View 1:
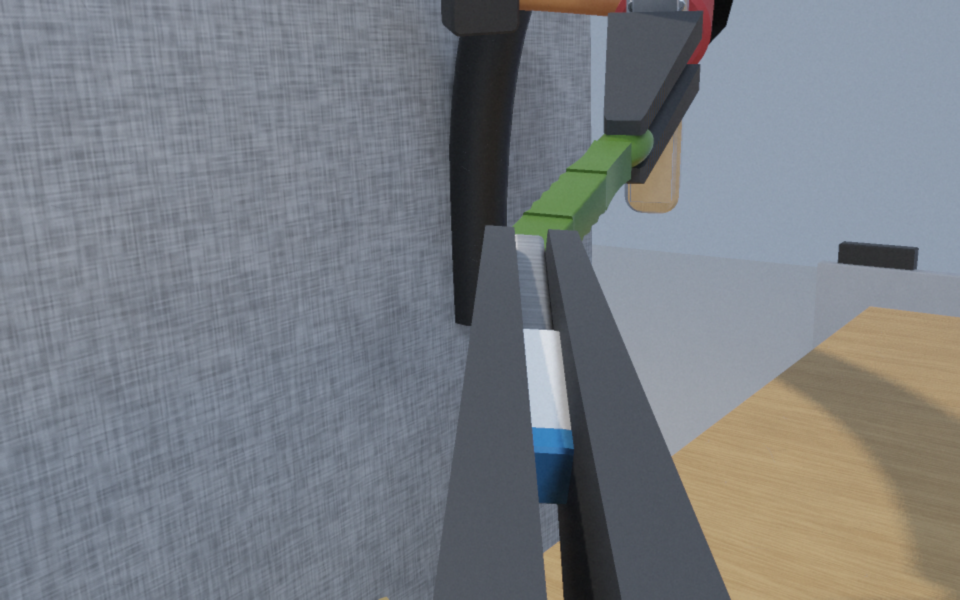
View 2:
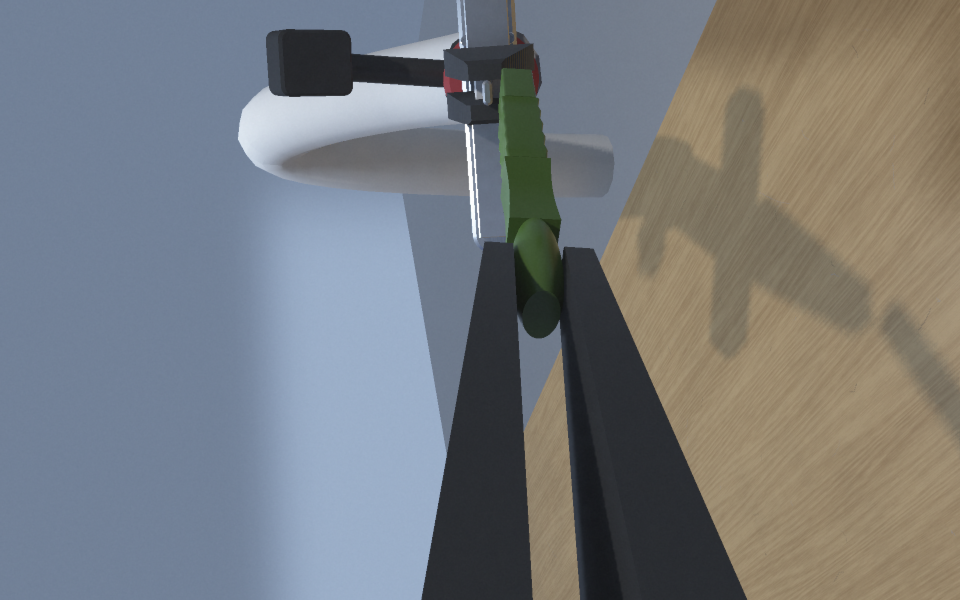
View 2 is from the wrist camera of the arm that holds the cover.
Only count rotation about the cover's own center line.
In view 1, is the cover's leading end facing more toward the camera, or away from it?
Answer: Toward

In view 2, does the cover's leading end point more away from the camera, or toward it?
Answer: Away
